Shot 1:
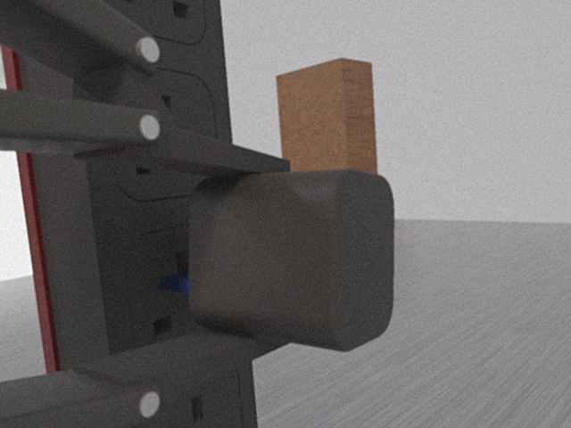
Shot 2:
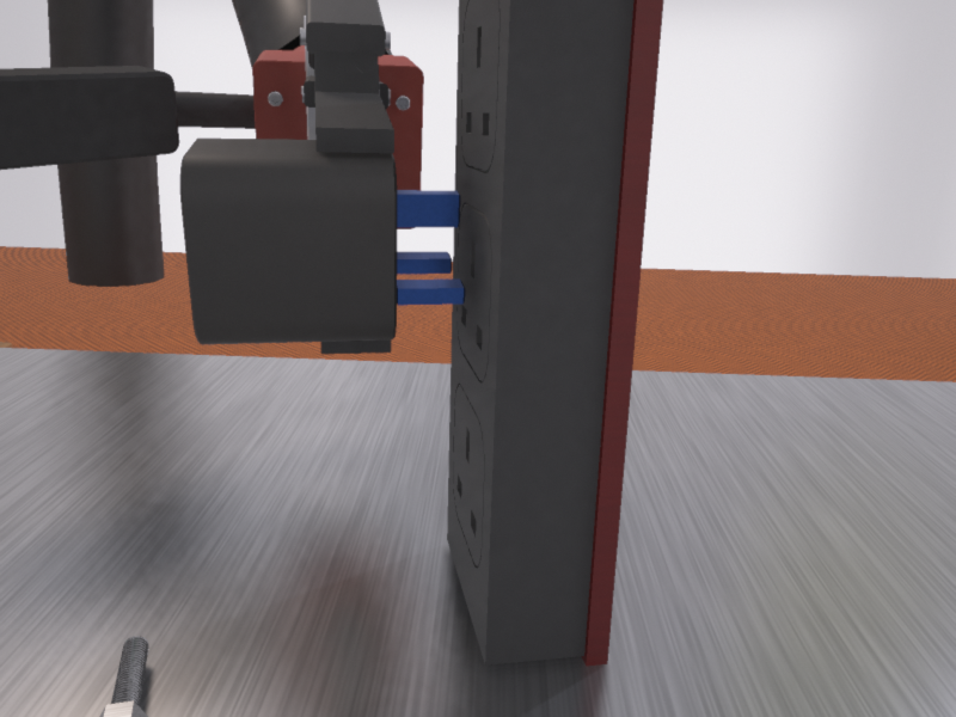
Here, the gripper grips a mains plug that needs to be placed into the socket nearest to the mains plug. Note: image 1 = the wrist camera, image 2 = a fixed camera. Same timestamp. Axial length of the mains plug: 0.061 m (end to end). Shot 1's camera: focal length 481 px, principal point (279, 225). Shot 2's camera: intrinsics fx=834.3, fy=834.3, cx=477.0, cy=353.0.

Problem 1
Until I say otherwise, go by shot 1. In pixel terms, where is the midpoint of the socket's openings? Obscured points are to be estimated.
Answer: (185, 287)
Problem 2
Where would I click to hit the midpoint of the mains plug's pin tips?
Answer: (192, 248)
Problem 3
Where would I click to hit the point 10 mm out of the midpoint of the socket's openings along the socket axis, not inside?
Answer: (207, 289)
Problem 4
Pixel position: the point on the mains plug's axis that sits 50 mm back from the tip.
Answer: (329, 255)
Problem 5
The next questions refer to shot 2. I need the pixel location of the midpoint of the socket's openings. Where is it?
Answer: (472, 289)
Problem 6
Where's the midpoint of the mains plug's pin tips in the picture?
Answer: (458, 239)
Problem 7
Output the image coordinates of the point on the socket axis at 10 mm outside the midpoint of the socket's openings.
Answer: (432, 289)
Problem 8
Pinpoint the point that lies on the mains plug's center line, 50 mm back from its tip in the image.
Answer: (246, 240)
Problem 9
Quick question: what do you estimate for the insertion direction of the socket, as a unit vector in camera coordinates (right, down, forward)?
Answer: [0.98, -0.02, 0.18]
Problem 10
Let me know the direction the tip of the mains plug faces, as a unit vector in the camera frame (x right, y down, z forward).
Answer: [0.99, -0.03, 0.17]
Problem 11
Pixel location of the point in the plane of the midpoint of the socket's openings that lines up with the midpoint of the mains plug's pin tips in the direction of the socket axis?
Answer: (474, 239)
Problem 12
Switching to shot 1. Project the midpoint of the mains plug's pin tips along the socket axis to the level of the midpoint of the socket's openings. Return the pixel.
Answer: (183, 248)
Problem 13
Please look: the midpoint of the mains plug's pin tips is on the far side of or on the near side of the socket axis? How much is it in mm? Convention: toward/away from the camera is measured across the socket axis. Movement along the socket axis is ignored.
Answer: Near side, 2.2 mm
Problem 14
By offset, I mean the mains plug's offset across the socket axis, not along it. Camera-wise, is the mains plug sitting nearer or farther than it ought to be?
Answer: nearer
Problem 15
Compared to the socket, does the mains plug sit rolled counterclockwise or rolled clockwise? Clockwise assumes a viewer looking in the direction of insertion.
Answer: Clockwise
